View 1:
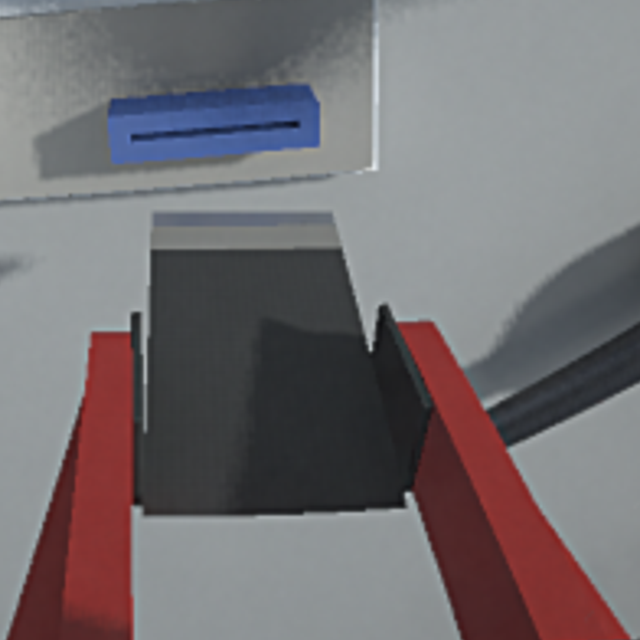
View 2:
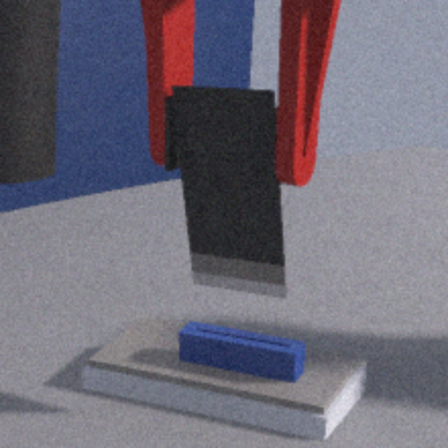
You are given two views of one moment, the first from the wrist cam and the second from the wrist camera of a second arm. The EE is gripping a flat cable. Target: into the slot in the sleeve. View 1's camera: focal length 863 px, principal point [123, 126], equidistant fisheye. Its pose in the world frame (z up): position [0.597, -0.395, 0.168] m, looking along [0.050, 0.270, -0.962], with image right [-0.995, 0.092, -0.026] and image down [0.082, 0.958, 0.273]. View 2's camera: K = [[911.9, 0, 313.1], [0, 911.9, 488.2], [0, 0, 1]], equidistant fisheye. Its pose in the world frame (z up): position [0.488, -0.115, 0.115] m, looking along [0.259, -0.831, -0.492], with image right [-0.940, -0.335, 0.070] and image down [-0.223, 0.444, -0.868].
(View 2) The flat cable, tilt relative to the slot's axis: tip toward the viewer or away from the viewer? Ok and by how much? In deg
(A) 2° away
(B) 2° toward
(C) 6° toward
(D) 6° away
D
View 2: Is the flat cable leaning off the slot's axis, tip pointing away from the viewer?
Yes
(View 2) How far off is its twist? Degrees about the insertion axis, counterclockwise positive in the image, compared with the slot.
-4
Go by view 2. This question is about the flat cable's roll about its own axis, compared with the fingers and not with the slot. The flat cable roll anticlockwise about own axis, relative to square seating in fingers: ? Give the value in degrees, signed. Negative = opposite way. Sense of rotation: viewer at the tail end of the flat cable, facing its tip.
1
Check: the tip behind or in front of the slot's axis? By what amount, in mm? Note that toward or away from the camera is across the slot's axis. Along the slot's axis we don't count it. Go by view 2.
7.8 mm in front
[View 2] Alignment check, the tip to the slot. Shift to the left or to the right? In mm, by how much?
0.6 mm right
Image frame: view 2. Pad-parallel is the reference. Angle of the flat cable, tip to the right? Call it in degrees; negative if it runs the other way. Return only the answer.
2
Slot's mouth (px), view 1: [215, 132]
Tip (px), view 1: [242, 213]
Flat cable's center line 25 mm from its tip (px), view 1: [255, 314]
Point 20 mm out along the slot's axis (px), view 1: [225, 179]
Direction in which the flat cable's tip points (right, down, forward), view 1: [0.04, -0.47, 0.88]
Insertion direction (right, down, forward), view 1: [0.02, -0.36, 0.93]
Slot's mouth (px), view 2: [241, 336]
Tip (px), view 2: [239, 290]
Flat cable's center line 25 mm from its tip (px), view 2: [231, 209]
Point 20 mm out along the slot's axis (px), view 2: [241, 274]
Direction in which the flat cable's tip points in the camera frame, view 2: [0.04, 0.76, 0.65]
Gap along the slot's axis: 18.1 mm
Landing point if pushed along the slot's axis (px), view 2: [239, 348]
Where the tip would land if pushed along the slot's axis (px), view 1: [231, 168]
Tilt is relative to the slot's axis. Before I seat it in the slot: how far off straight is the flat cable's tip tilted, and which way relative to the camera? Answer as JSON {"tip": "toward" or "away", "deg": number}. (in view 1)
{"tip": "toward", "deg": 7}
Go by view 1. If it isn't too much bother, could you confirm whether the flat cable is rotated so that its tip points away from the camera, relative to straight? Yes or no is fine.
No
